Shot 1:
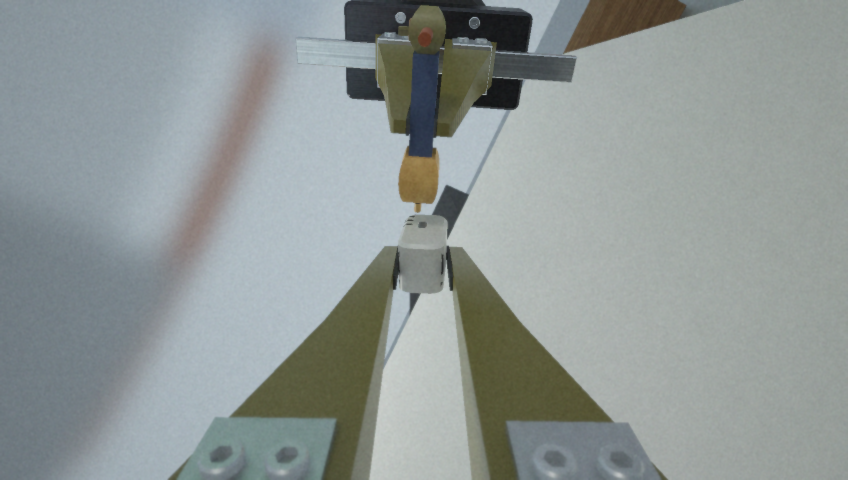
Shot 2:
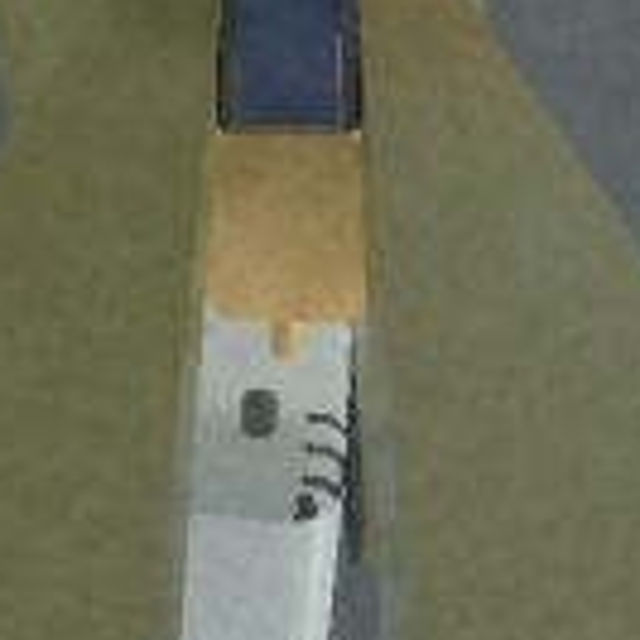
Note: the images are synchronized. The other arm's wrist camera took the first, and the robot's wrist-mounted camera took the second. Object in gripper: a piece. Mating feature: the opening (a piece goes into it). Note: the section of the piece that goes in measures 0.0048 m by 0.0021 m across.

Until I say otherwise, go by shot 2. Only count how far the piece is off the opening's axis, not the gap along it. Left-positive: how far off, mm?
-1.5 mm
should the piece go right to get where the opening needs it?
no
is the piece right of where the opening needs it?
yes
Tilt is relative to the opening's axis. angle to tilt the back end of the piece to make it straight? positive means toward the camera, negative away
+5.8°
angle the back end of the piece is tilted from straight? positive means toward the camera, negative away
-5.8°
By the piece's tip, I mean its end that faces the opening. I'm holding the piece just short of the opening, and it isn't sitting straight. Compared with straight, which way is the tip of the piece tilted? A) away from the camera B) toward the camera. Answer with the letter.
B
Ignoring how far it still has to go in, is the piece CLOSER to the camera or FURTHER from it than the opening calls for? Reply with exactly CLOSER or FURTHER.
FURTHER
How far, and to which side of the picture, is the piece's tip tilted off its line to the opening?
3.6° to the right
